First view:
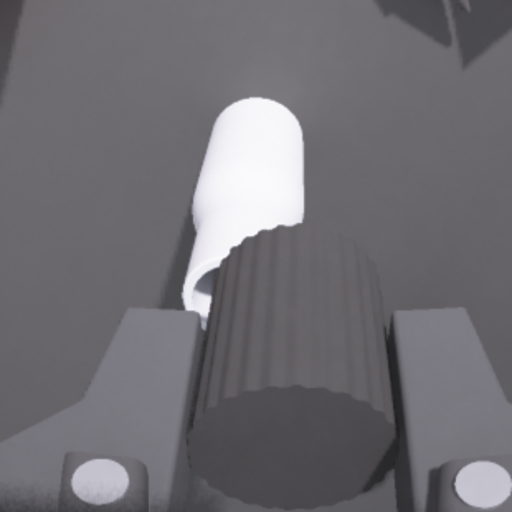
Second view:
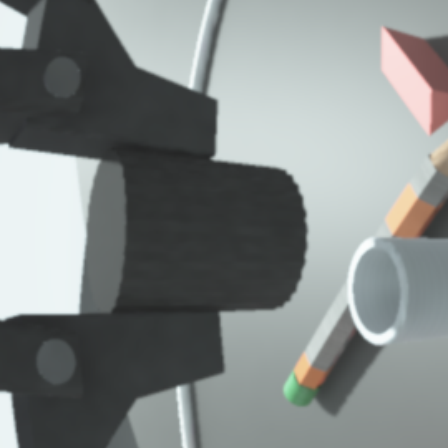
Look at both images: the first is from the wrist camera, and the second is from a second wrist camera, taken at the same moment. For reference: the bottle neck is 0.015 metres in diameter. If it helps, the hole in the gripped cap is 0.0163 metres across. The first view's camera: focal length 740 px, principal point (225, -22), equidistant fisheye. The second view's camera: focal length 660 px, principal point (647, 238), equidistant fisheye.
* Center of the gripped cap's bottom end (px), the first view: (296, 290)
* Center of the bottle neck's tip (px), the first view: (235, 300)
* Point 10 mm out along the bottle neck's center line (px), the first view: (229, 343)
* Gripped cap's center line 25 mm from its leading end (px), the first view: (292, 451)
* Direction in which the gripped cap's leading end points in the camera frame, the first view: [0.09, -0.26, 0.96]
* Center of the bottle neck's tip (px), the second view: (374, 290)
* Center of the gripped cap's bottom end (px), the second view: (271, 238)
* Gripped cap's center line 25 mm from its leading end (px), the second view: (106, 231)
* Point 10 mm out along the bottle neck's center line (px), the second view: (313, 292)
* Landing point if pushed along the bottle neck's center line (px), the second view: (336, 240)
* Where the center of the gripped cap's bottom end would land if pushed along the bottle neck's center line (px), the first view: (297, 243)
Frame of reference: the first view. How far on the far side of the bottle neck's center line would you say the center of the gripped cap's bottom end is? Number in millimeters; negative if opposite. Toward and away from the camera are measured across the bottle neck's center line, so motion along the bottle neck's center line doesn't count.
-10.2
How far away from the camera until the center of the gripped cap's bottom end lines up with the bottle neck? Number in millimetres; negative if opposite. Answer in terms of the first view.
10.2
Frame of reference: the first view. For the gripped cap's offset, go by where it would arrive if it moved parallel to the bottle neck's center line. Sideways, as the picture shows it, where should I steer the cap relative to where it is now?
Further left
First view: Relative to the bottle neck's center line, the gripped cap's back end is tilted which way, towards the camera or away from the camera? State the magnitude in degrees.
Away, 5°
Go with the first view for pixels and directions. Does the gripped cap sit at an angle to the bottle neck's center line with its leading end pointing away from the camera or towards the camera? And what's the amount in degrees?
Towards, 5°
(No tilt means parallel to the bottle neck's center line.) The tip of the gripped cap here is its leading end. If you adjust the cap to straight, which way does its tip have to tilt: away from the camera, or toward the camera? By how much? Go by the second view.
Toward the camera, 5 degrees
